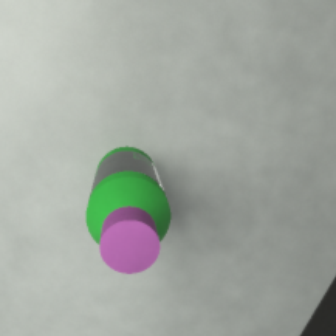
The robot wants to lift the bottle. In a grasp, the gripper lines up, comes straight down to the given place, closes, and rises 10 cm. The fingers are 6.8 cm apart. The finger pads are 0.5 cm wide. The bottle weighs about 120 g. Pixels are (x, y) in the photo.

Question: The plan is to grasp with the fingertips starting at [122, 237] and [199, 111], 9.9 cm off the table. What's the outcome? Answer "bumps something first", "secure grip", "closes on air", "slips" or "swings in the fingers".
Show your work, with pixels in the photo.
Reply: Way in: a finger hits the bottle at [121, 262].
Answer: bumps something first
